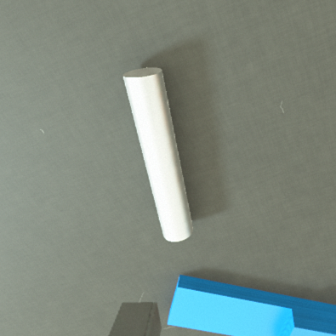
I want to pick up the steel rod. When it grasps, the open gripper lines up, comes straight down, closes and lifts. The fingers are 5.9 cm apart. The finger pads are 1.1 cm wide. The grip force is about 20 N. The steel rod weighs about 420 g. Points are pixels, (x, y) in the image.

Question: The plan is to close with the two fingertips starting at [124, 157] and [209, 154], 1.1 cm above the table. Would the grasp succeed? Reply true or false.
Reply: true
